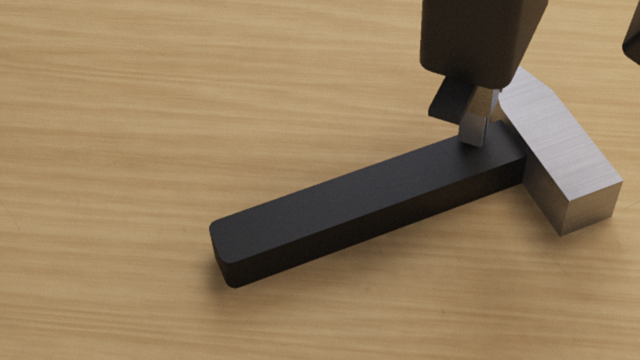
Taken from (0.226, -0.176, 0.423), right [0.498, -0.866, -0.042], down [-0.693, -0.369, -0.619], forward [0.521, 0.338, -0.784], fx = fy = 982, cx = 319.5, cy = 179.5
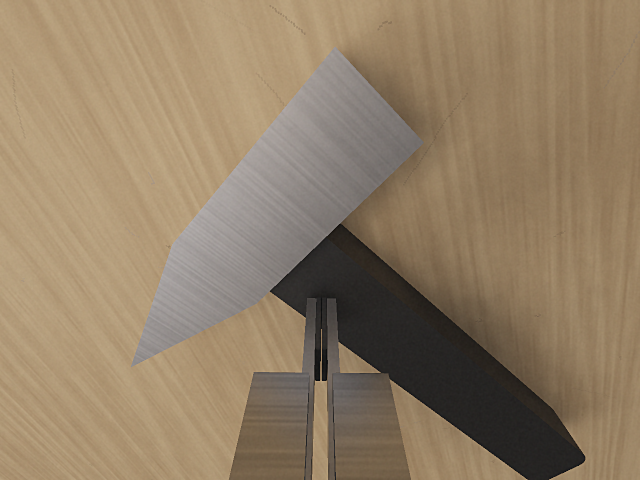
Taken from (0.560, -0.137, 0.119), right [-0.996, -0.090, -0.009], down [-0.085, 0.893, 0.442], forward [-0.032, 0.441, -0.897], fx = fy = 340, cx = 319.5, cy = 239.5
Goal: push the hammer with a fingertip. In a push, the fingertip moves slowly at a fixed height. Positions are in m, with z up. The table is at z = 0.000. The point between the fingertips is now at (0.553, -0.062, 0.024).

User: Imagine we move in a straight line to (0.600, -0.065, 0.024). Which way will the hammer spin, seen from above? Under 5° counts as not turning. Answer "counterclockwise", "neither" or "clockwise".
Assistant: clockwise

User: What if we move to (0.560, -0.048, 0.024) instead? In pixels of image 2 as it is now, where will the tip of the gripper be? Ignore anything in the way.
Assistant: (300, 341)

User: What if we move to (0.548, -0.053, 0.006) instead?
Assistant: (332, 301)

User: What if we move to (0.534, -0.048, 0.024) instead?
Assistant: (368, 346)

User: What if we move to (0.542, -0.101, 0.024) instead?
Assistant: (370, 211)

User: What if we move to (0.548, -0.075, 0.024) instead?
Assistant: (341, 281)

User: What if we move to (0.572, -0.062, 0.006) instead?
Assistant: (273, 278)
